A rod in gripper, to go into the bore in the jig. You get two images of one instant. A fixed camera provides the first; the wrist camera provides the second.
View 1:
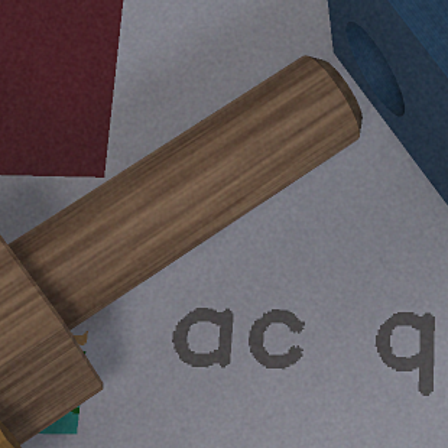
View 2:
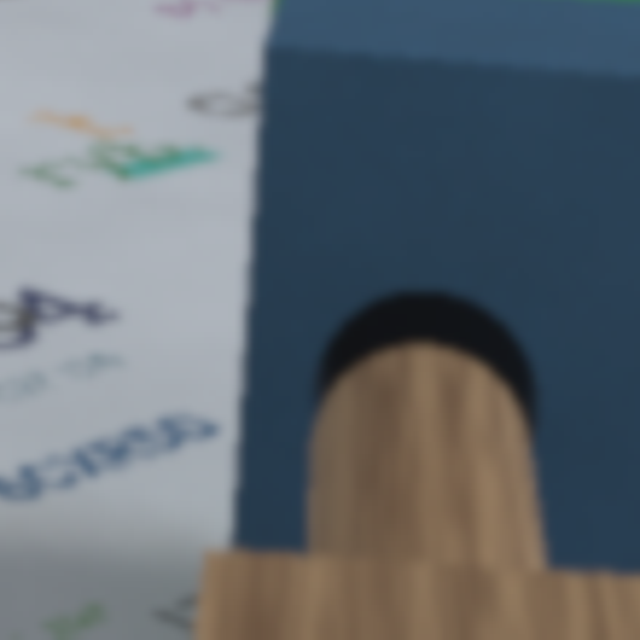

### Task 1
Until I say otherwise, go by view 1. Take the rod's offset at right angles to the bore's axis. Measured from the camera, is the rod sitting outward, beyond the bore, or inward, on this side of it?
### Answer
Outward

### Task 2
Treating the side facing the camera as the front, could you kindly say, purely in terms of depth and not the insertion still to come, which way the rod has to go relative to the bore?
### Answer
Toward the front

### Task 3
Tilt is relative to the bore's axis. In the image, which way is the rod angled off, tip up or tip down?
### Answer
Tip up

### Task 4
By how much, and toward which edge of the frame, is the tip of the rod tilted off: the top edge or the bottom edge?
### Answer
3° toward the top edge
